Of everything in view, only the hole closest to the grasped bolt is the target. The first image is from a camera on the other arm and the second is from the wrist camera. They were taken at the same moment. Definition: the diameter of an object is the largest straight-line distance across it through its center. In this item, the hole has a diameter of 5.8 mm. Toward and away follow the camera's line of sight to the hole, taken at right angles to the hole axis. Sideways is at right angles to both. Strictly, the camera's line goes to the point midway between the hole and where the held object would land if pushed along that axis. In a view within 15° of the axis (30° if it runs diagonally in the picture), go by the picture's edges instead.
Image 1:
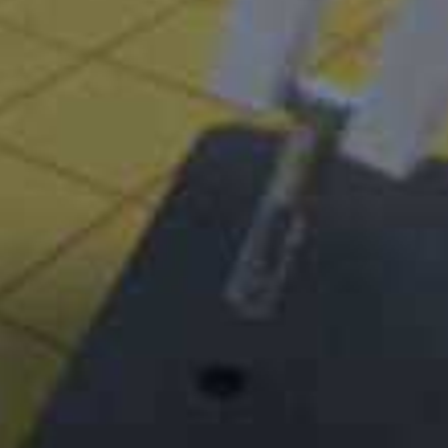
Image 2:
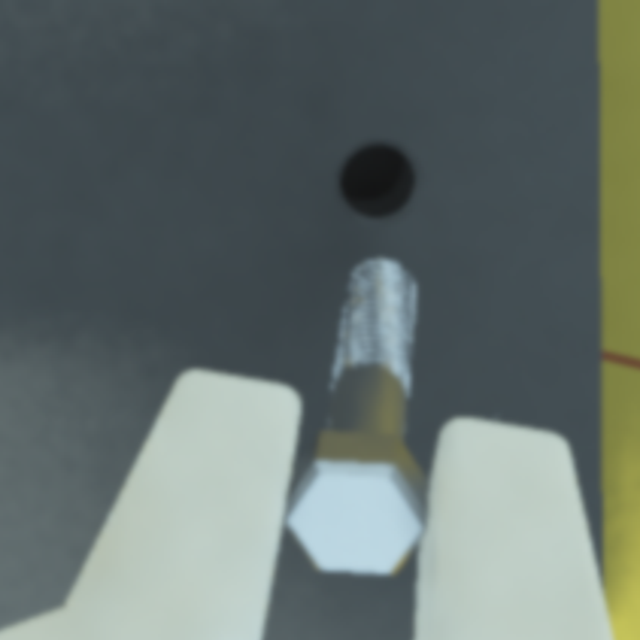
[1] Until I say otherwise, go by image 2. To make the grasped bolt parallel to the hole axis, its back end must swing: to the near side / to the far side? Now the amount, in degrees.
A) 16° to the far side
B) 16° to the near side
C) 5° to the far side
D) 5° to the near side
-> D

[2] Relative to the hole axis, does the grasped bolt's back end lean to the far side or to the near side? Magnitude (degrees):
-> far side, 5°

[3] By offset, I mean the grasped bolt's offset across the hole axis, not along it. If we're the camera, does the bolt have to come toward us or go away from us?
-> toward us
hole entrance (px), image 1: (223, 376)
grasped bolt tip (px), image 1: (247, 303)
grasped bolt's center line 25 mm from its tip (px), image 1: (323, 106)
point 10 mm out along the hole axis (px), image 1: (227, 305)
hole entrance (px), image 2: (378, 183)
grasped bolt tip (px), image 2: (382, 286)
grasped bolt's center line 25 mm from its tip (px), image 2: (357, 503)
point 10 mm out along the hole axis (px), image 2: (402, 217)
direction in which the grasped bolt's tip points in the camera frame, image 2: [0.13, -0.40, 0.91]
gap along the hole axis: 5.9 mm
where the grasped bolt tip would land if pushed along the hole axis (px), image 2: (369, 263)
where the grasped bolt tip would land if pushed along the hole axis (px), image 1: (245, 345)

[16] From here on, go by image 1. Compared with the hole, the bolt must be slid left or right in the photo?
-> Left

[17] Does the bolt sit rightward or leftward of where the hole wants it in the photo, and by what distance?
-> Rightward, 2.2 mm
